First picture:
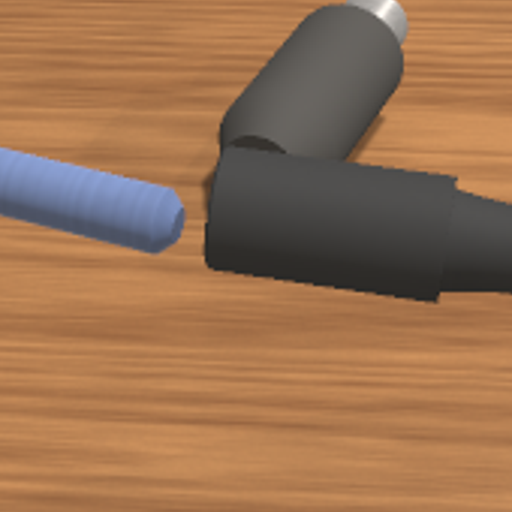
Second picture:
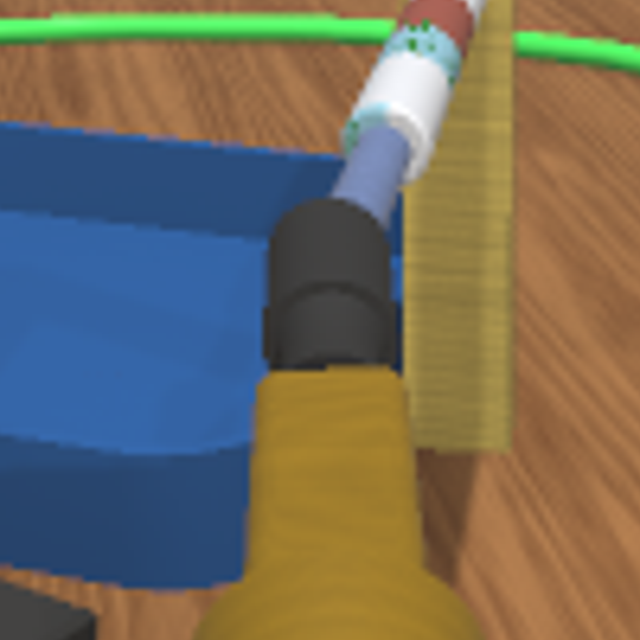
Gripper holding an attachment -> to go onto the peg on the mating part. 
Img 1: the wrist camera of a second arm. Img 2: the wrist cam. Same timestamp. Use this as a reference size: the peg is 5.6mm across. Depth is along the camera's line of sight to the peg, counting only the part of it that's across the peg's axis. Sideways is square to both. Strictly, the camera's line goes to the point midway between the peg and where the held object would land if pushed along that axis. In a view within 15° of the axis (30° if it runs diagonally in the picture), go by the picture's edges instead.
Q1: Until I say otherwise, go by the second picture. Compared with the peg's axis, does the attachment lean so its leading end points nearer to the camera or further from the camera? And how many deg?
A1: Further, 4°
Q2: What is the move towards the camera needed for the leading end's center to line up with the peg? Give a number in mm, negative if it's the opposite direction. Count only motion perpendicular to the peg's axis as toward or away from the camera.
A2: -2.4
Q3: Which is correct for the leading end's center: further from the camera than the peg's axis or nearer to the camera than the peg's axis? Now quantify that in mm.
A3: Nearer, 2.4 mm
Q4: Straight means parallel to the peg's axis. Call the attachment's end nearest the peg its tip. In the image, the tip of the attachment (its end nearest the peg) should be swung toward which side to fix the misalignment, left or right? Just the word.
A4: right
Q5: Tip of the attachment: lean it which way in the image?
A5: Right
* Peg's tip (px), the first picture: (178, 225)
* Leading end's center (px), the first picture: (215, 207)
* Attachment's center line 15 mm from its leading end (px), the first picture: (404, 234)
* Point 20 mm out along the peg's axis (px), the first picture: (418, 284)
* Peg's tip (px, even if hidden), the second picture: (334, 269)
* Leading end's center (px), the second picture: (328, 253)
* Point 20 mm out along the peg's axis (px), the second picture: (292, 368)
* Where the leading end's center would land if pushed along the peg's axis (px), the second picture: (334, 240)
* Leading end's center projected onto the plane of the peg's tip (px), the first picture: (179, 198)
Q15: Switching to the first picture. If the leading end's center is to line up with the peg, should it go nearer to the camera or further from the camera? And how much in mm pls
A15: Further, 1.5 mm
